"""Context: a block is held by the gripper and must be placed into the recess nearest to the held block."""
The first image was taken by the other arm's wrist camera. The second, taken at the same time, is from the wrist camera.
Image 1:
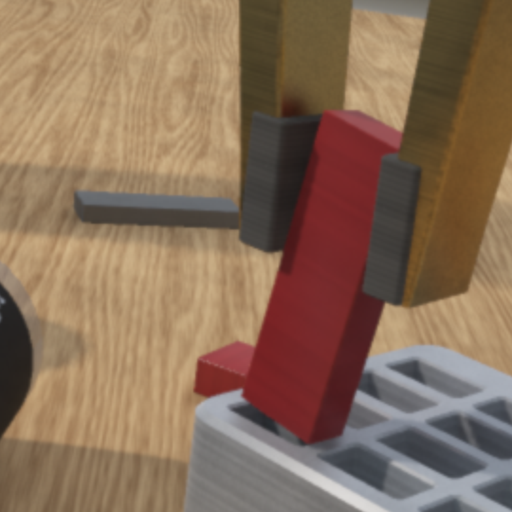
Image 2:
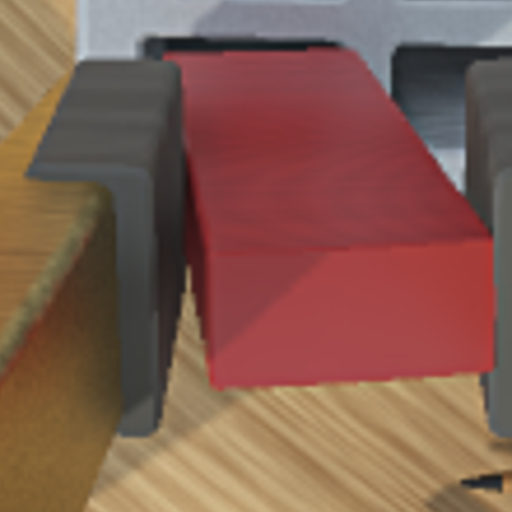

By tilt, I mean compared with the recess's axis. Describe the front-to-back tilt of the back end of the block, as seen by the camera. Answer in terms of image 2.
Leaning toward the camera

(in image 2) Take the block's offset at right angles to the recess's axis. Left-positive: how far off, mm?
-2 mm

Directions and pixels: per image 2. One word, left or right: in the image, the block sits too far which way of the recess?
right

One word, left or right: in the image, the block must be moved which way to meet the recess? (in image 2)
left

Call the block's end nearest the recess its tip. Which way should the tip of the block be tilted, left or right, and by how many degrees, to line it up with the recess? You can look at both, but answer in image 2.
Right, 7 degrees

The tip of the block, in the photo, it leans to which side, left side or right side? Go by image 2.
left
